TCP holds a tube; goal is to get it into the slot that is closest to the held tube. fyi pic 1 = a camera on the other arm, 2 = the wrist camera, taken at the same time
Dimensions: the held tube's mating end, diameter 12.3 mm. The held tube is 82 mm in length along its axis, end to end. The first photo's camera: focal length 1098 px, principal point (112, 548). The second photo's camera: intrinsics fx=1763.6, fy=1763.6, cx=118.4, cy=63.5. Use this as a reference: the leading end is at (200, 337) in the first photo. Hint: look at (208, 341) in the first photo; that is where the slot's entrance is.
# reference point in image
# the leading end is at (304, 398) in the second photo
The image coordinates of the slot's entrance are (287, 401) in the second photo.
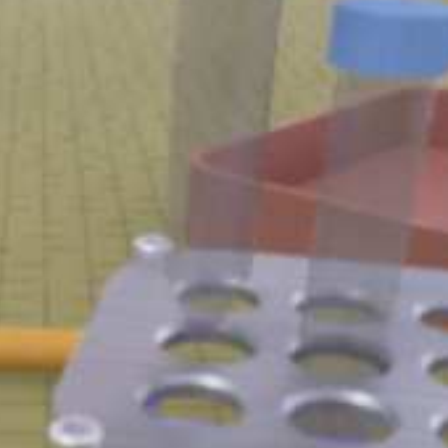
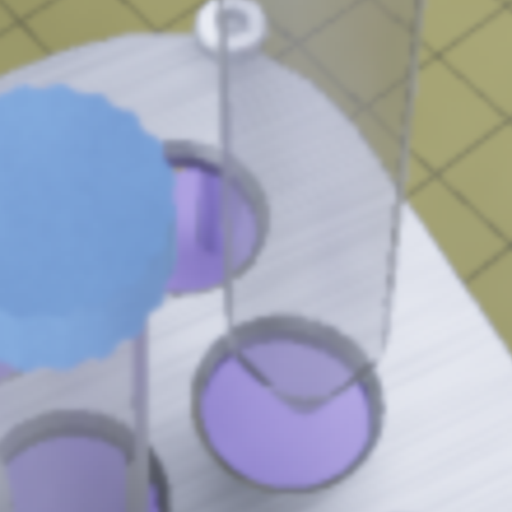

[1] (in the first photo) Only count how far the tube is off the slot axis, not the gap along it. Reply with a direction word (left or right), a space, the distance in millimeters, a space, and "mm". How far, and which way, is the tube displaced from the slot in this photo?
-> left 1 mm
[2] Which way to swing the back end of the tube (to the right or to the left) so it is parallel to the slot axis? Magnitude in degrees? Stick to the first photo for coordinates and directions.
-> 0°
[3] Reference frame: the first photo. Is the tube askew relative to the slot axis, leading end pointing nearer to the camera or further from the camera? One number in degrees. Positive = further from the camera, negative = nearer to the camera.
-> 5
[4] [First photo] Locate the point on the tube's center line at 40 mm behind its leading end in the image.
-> (225, 47)
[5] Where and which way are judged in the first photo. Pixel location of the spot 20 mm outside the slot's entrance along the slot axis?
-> (221, 204)
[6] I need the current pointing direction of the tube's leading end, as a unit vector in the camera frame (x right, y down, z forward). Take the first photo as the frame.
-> [-0.03, 0.77, 0.64]
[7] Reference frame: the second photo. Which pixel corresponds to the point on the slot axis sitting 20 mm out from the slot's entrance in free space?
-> (305, 280)
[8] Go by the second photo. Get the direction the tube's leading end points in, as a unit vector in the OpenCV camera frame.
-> [0.06, 0.65, 0.76]
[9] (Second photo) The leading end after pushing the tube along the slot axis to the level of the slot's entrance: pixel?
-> (303, 400)
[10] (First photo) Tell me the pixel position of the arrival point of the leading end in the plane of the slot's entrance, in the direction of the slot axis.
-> (200, 339)
